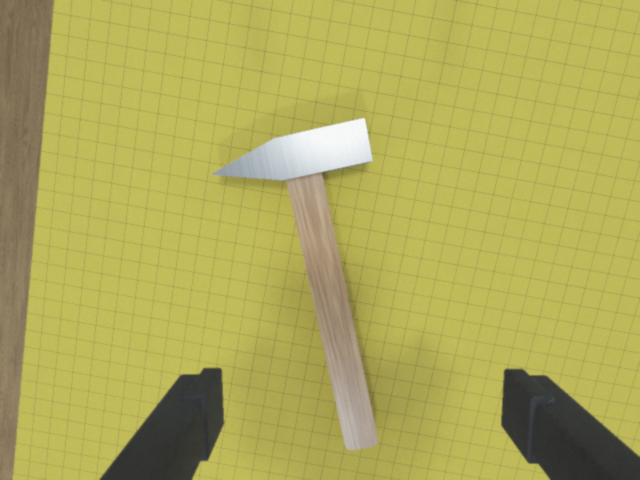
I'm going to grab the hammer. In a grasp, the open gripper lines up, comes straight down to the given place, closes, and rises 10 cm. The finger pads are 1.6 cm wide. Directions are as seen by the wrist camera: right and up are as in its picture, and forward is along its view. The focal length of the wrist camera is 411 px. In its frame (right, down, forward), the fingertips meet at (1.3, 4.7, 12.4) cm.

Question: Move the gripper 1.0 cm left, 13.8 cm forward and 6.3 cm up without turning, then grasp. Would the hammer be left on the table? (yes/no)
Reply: no
